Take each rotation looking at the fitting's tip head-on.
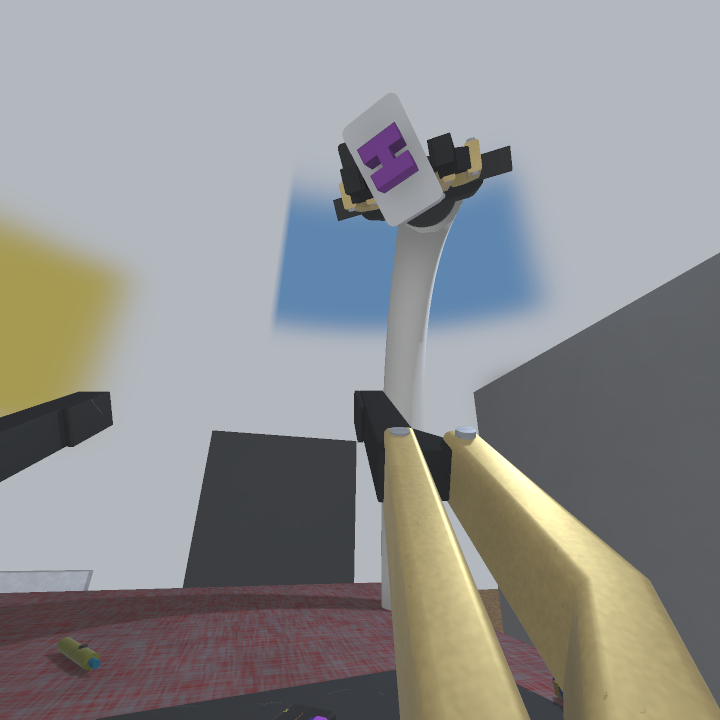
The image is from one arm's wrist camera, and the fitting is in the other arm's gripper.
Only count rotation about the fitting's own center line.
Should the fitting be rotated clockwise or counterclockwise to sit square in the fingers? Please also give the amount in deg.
16° clockwise
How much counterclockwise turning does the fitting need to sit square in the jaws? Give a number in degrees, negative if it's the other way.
-16
